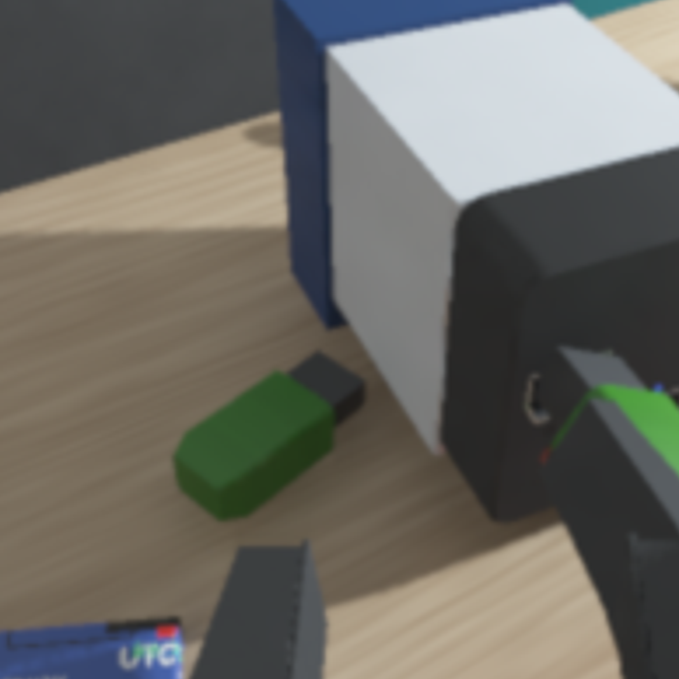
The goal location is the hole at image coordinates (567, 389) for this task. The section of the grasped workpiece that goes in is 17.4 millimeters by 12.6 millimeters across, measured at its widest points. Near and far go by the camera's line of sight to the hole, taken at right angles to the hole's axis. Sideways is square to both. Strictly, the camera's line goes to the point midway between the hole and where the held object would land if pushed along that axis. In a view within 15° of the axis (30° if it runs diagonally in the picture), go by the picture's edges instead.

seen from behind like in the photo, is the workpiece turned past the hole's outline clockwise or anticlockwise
clockwise

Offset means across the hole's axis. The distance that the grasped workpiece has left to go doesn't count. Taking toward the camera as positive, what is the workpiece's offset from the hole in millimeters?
6.7 mm

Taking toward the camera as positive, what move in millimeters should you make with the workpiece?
-6.7 mm
